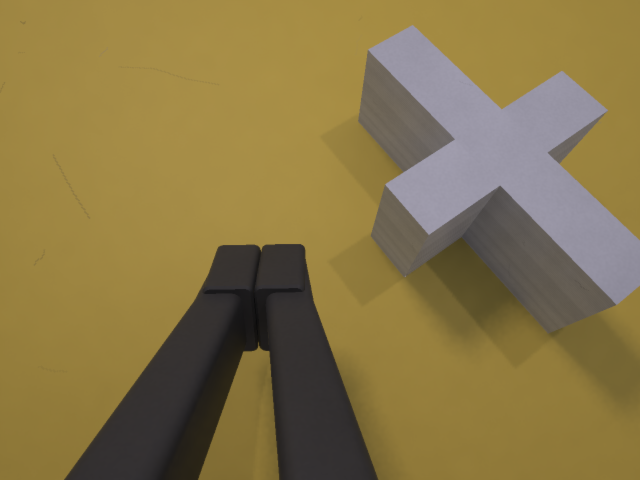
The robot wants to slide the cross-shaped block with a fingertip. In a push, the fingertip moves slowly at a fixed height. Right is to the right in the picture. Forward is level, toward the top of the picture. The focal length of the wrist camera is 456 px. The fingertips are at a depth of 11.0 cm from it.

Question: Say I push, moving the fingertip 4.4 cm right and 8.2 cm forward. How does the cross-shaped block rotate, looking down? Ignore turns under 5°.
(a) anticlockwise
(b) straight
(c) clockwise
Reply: c

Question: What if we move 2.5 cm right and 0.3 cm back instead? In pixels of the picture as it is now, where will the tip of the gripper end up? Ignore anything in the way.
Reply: [369, 286]
